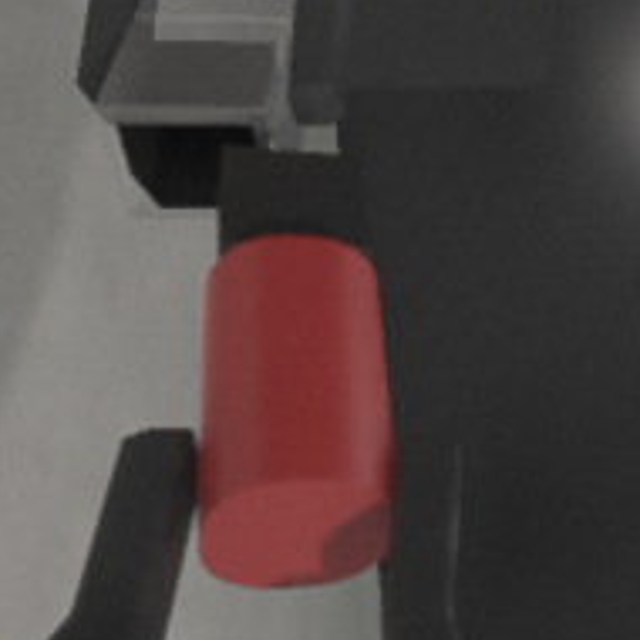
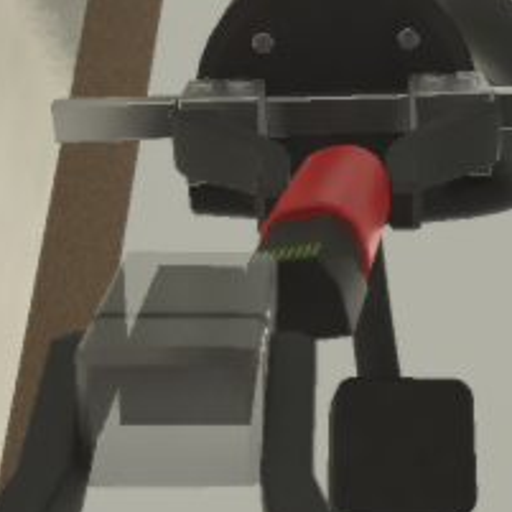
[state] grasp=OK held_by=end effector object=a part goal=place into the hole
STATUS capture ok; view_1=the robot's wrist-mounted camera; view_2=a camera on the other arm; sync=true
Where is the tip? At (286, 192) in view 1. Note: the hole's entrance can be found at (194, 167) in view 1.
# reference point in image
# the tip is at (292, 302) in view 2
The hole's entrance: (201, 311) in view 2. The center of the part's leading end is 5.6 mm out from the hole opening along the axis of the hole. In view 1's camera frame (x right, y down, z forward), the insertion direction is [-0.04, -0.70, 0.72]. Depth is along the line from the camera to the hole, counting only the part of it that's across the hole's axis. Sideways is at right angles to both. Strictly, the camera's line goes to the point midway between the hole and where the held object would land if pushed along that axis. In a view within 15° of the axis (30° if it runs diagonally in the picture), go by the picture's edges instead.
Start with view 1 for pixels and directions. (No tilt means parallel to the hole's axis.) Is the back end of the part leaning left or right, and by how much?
Right, 9°
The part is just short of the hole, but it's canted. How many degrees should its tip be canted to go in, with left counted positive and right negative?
-9°
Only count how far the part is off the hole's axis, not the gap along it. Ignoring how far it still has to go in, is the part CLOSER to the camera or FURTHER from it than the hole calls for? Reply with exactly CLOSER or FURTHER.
CLOSER
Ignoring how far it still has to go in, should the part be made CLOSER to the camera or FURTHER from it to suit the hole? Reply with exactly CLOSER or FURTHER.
FURTHER
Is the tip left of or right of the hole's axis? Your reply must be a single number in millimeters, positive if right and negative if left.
+10.4
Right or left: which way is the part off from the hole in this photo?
It's off to the right.
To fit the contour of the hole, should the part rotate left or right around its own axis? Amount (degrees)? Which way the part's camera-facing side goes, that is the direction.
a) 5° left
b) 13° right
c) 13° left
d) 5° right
c
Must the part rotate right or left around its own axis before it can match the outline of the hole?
Left
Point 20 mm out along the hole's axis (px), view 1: (155, 297)
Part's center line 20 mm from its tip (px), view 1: (291, 327)
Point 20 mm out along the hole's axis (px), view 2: (219, 247)
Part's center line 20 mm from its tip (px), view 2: (319, 243)
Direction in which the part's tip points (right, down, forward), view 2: [-0.09, 0.30, -0.95]
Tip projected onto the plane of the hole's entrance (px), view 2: (290, 322)
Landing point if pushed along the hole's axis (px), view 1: (294, 158)
